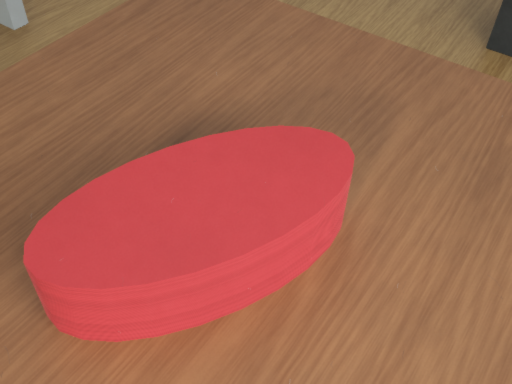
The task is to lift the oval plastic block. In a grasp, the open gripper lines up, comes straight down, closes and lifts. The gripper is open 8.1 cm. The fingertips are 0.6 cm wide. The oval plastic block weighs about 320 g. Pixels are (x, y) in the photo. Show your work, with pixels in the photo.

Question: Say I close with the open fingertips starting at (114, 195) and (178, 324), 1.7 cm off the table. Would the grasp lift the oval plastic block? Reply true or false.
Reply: Way in: clear.
The fingers overlap it by 2.3 cm from their tips.
Width at the pads: 6.7 cm
Once gripped, the pads press on it about 10° from head-on.
Weight: about 320 g
Center of mass: (204, 225), 3.1 cm horizontally from the middle of where it's gripped
The pads can hold that.
Answer: true
